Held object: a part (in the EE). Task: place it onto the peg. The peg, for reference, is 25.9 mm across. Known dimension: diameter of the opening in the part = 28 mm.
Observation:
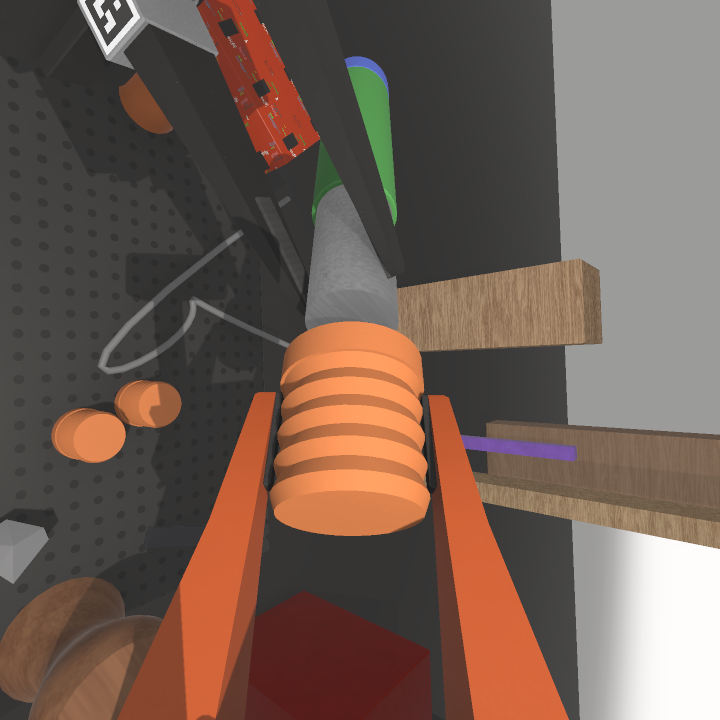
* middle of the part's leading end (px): x=352, y=365
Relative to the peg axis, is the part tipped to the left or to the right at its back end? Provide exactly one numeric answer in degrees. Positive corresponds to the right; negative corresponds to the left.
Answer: 0
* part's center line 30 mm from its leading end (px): x=350, y=472
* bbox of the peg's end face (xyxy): [305, 289, 398, 351]
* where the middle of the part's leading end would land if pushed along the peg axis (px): x=353, y=334
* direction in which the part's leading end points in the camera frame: [0.01, -0.80, 0.60]
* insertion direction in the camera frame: [0.01, -0.80, 0.60]
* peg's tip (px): x=351, y=323
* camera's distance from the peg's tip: 12.1 cm
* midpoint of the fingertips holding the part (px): x=352, y=396
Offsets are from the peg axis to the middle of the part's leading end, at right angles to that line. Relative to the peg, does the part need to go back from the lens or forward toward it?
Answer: Forward toward the lens, 5 mm.
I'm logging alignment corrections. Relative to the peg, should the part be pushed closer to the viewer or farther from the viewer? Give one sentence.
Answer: It should be pushed closer to the viewer.
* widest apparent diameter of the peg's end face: 93 px
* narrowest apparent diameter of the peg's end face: 61 px
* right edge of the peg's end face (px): x=398, y=324
